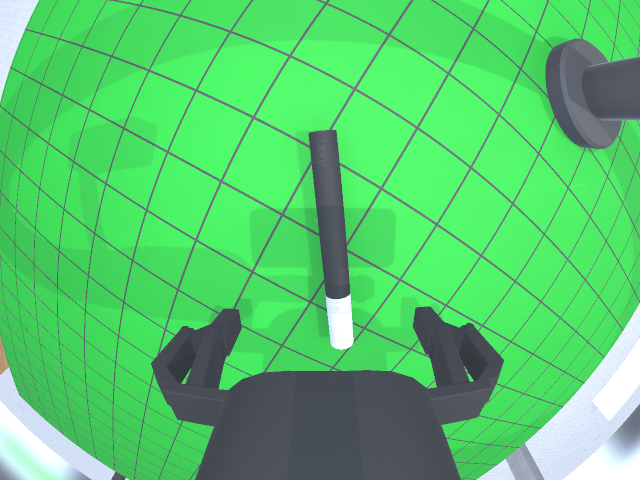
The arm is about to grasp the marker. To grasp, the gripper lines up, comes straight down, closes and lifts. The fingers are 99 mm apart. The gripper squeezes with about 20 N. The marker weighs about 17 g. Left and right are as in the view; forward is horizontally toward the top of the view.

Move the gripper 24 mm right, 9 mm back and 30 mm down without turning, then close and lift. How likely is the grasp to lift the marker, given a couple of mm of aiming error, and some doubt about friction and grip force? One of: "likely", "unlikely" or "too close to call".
too close to call
